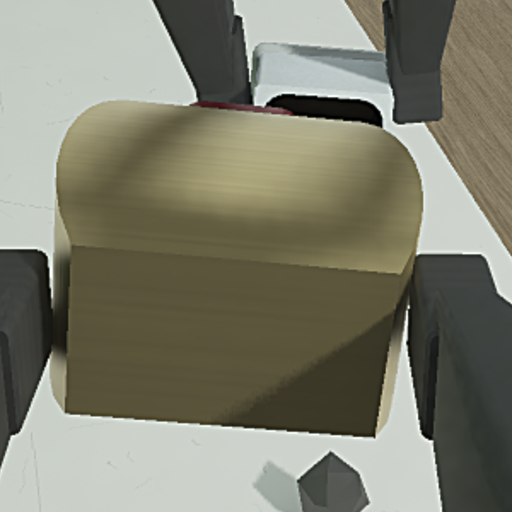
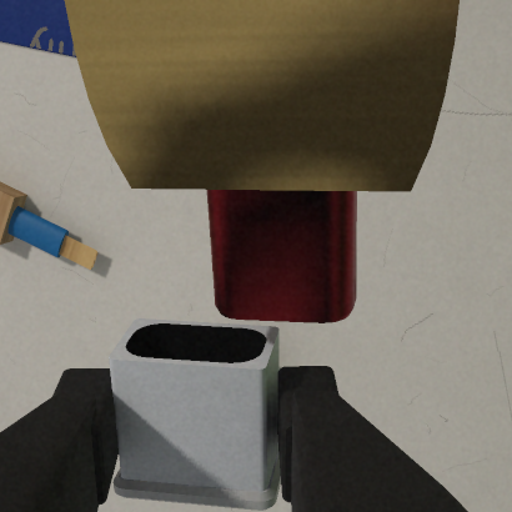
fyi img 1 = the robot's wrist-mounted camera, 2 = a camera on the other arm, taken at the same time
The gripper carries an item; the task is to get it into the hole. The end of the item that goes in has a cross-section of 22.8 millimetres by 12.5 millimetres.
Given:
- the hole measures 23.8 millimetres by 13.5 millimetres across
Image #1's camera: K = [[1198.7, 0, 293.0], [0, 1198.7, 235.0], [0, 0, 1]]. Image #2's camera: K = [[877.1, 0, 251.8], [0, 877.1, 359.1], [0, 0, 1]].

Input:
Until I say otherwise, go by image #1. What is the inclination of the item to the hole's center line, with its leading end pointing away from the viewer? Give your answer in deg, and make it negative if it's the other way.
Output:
0

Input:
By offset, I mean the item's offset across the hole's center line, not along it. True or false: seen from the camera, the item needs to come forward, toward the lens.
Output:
False

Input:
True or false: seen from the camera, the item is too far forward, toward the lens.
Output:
True

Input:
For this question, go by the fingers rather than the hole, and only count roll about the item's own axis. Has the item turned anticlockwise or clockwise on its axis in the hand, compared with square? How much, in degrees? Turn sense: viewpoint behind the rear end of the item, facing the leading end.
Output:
Clockwise, 6°

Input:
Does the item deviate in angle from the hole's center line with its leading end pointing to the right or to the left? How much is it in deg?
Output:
Left, 2°

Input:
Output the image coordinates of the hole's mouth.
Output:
x=321, y=130

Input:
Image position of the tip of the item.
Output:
x=239, y=134

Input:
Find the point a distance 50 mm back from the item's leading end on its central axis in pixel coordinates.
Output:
x=234, y=240

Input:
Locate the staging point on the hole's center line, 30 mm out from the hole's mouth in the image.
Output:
x=324, y=184

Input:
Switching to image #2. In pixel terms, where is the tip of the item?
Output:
x=285, y=306

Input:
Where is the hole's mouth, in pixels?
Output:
x=196, y=342

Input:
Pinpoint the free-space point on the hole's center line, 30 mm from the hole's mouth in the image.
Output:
x=187, y=170

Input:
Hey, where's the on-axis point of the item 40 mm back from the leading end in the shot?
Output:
x=277, y=51

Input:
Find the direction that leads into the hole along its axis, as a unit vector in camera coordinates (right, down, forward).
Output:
[0.02, 0.89, 0.46]

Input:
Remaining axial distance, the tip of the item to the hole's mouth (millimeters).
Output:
8 mm

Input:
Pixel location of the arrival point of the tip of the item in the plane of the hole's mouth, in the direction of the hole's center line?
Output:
x=285, y=349

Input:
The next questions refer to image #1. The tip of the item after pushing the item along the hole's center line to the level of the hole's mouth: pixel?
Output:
x=241, y=121
